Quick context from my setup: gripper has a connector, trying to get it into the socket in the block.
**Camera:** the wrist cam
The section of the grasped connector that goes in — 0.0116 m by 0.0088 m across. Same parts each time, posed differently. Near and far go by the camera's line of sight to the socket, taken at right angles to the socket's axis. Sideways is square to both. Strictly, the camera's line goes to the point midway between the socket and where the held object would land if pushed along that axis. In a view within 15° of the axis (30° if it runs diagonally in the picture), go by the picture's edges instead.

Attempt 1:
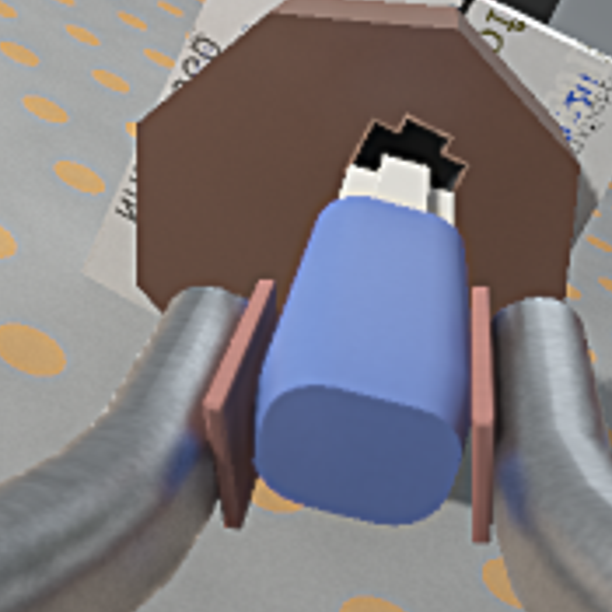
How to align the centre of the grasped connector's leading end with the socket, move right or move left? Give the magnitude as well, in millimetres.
Right, 1.0 mm
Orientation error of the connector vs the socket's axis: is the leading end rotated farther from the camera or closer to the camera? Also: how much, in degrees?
0°
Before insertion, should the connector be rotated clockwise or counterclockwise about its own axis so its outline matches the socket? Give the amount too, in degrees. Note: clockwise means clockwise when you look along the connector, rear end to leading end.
Clockwise, 11°
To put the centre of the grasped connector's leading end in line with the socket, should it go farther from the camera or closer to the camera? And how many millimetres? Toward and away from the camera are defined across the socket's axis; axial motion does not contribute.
Closer, 1.2 mm
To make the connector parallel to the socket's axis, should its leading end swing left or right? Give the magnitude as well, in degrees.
0°
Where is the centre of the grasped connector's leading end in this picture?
(393, 205)
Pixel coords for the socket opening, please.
(406, 168)

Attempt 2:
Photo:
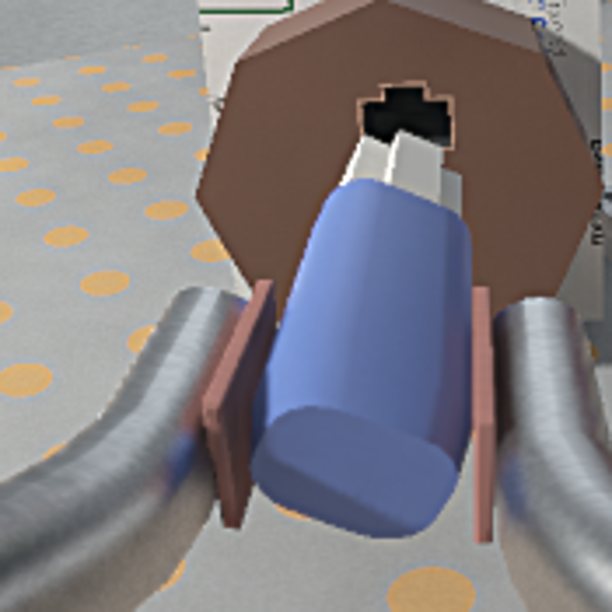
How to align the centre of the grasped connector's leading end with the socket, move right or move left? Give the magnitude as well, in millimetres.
Left, 0.5 mm
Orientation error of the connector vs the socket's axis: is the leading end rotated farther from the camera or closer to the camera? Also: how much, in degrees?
Farther, 1°
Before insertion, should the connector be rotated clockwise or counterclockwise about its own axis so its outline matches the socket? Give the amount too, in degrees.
Counterclockwise, 27°
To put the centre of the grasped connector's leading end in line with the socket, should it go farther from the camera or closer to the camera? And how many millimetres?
Farther, 3.8 mm
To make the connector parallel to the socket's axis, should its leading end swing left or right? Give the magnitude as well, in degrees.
0°
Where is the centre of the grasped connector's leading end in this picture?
(401, 179)
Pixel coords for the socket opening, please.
(406, 125)

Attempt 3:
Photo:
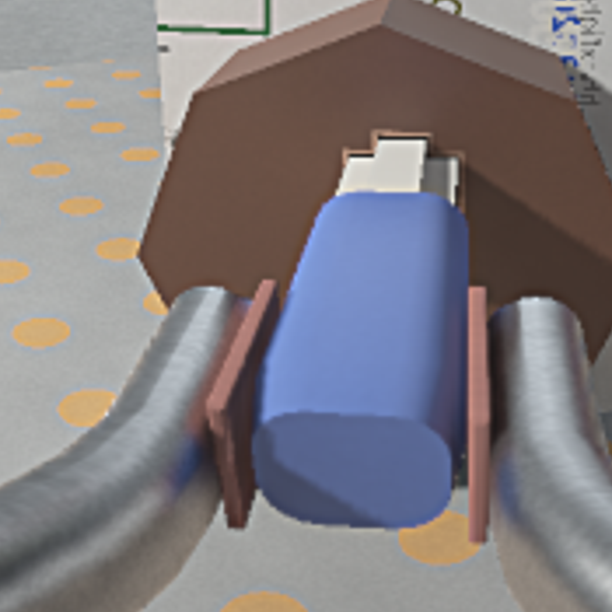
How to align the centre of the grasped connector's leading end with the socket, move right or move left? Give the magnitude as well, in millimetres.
0.0 mm
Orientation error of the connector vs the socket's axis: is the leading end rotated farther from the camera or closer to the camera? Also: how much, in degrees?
0°
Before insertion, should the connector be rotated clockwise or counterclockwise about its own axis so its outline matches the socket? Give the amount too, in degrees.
0°
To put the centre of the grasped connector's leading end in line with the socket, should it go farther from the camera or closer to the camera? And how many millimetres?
0.0 mm
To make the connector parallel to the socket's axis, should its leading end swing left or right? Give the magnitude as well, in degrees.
0°
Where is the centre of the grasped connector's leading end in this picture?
(403, 184)
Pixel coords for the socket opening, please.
(403, 184)

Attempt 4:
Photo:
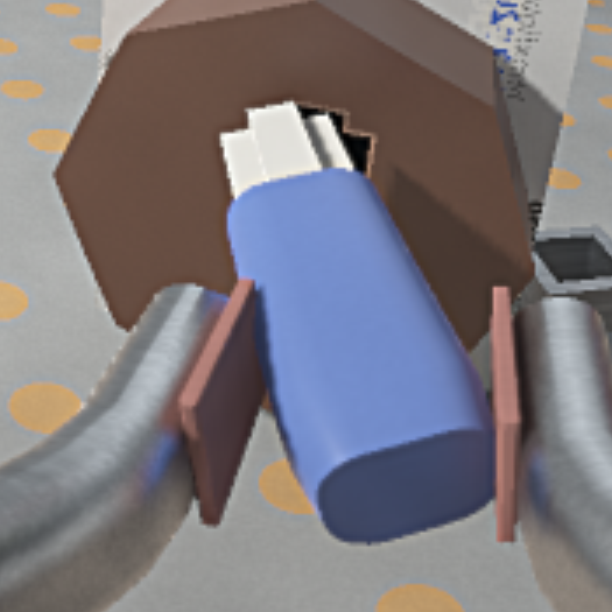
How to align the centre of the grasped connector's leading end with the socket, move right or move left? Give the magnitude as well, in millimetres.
Right, 3.8 mm
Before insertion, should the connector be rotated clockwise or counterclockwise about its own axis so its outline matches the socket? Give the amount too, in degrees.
Clockwise, 15°
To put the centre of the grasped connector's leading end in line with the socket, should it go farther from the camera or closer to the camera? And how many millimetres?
Farther, 1.2 mm
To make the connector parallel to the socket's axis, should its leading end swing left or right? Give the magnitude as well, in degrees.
Right, 21°
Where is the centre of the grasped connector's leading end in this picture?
(278, 150)
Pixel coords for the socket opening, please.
(314, 154)
